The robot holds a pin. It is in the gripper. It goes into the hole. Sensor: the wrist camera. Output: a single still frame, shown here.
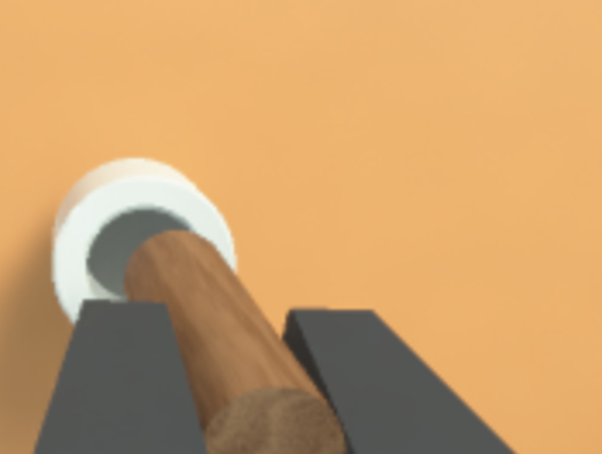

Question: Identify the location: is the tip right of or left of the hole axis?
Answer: Right

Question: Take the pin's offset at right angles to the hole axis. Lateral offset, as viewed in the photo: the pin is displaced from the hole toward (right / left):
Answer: Right

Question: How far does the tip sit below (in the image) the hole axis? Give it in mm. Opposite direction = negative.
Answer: 0.2

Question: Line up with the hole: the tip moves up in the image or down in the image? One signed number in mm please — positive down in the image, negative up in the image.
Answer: -0.2

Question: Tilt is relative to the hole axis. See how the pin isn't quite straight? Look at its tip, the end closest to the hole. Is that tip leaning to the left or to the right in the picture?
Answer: Left

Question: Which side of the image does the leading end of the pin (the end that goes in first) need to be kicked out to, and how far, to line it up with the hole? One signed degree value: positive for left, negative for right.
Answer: -4°

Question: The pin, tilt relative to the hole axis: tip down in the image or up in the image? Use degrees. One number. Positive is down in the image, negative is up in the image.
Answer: -7

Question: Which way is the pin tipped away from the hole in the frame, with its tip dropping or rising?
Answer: rising

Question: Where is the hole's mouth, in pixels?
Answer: x=144, y=267

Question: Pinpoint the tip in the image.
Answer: x=175, y=280

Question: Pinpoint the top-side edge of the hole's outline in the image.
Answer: x=145, y=209

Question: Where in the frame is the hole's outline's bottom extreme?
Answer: x=142, y=323

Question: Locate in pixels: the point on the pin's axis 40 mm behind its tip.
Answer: x=254, y=423

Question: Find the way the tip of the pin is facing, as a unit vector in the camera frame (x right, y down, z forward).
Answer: [-0.02, -0.33, 0.94]

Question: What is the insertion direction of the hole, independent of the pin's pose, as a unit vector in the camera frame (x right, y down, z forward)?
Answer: [0.05, -0.21, 0.98]

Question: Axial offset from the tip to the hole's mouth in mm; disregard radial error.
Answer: Unclear when looking along the axis: roughly 0 to 15 mm. A side view would settle it.

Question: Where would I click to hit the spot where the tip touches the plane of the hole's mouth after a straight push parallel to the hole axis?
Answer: x=170, y=269

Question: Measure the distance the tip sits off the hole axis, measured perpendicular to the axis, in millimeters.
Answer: 2.8 mm
